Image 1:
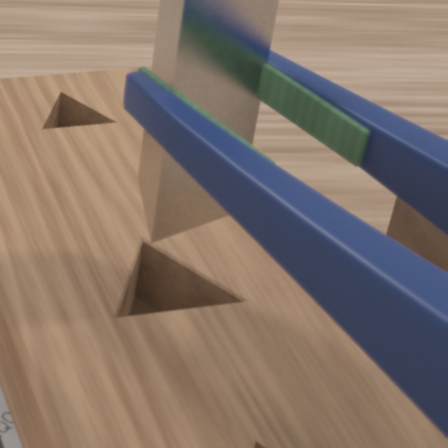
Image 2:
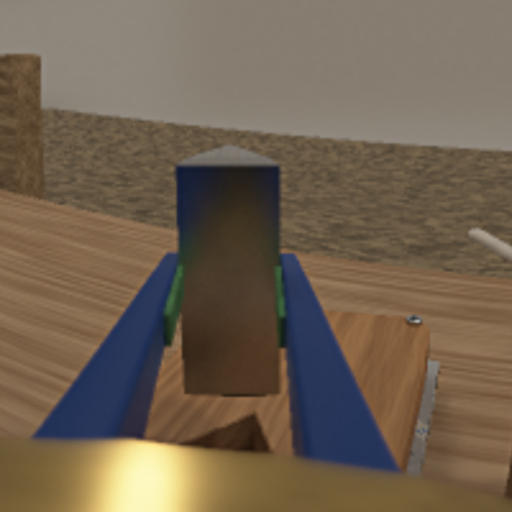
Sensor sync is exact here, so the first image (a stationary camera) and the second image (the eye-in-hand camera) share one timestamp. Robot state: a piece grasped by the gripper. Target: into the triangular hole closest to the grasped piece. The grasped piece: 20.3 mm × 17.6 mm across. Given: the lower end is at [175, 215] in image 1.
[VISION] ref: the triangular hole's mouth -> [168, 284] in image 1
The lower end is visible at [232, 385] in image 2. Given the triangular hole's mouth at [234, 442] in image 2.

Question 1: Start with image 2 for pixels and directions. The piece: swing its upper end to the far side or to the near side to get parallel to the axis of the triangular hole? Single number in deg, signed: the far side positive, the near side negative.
0

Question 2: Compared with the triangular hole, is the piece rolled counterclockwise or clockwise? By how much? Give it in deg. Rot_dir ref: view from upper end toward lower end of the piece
18° counterclockwise

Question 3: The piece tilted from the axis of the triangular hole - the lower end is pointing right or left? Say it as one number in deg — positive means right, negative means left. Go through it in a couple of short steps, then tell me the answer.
Lower end at [232, 385]
50 mm back along its center line: [228, 171]
If it were straight, that would be at [230, 171]
The difference has a component of 1.8 px left
At about 4.93 px/mm, that's 1.8 / 4.93 = 0.4 mm
Its upper end leans asin(0.4 / 50) = 0° that way
Final answer: 0
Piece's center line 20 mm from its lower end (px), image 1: [189, 121]
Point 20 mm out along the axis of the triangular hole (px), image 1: [182, 196]
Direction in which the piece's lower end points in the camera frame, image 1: [-0.04, 0.80, 0.60]
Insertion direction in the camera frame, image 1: [-0.05, 0.80, 0.60]
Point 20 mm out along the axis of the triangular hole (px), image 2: [233, 370]
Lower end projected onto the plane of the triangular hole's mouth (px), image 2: [233, 441]
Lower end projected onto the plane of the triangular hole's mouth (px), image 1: [164, 282]

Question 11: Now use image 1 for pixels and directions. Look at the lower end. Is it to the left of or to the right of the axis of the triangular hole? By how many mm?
0.6 mm left
